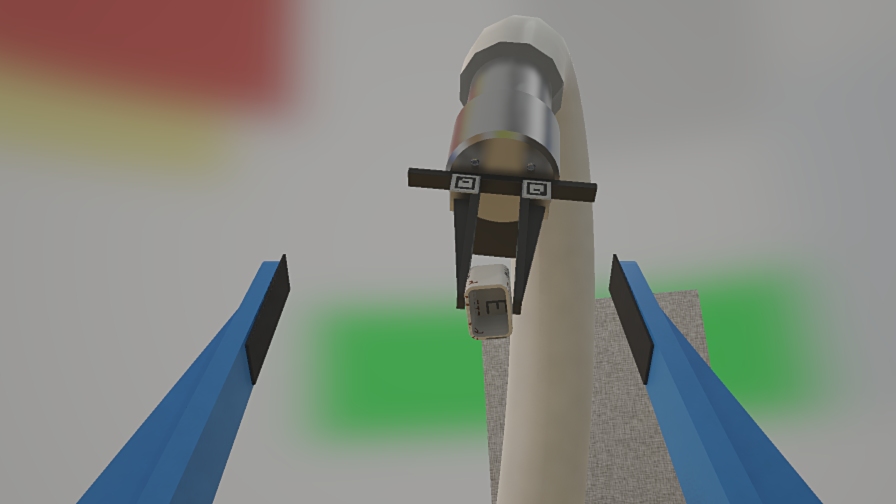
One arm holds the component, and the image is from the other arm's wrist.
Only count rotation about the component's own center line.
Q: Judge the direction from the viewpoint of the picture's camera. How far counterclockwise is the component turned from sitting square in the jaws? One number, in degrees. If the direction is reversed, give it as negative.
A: 11

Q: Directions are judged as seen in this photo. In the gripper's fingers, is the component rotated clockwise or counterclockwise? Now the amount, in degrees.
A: 11 degrees counterclockwise

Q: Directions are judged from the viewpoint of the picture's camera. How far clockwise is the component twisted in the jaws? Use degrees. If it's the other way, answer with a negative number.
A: -11
